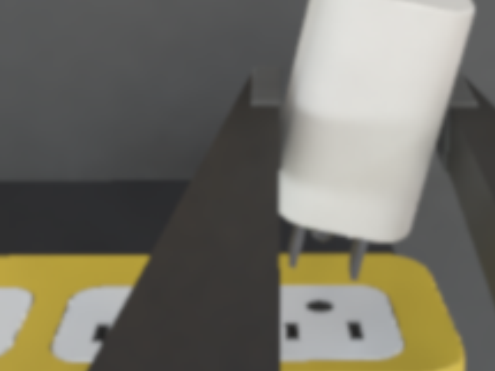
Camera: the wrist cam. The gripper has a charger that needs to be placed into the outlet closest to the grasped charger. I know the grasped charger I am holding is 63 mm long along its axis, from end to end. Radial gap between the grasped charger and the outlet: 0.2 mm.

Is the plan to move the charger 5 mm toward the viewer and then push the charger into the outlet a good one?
No. Tilt the charger's tail end 13° to the left and 12° away from the viewer, pivoting on its tip. Then make that move, and guide it straight in.
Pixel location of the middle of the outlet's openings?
(321,319)
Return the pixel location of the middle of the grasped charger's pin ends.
(321,251)
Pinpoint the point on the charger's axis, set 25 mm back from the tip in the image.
(349,146)
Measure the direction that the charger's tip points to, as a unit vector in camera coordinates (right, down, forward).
[-0.21, 0.93, 0.29]
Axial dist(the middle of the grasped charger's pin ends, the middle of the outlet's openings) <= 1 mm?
No
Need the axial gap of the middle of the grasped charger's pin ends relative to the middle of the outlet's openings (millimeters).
13
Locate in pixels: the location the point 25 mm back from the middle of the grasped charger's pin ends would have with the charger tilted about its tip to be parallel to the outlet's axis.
(322,134)
